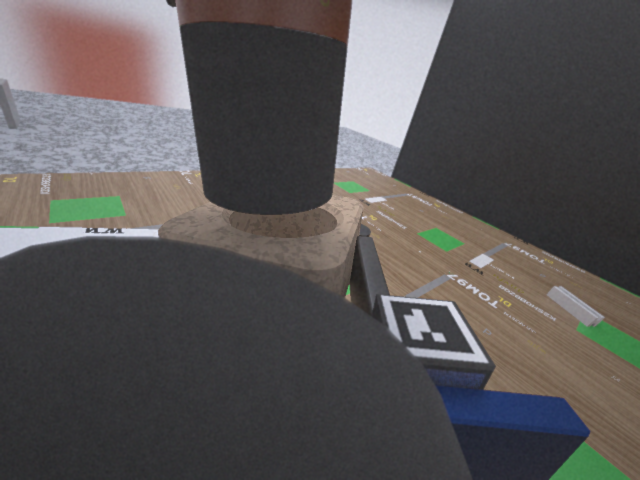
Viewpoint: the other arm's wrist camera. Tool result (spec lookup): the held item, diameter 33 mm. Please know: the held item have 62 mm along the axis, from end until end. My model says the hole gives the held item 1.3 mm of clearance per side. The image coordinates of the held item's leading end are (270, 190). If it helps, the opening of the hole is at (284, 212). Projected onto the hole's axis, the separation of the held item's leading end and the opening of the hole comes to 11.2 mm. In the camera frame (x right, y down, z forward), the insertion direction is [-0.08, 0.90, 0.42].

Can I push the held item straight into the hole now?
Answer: Not yet. Tilt the held item's back end 4° away from the camera, pivoting on its tip. Shift the held item 4.2 mm right and 13.8 mm away from the camera. Then slide it straight in.
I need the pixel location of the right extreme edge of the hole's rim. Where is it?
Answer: (336, 213)
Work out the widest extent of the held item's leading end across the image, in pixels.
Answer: 128 px
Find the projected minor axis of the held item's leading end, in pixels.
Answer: 44 px
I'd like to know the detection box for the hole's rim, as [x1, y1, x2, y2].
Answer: [228, 196, 337, 234]
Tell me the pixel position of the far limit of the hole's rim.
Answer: (284, 196)
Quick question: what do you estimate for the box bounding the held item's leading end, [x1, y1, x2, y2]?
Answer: [203, 172, 332, 216]
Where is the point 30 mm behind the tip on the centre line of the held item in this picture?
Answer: (268, 54)
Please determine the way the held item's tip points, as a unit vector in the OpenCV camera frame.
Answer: [-0.07, 0.87, 0.49]
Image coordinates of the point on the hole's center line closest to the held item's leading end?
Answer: (285, 178)
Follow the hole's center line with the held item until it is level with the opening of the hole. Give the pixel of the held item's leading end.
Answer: (270, 228)
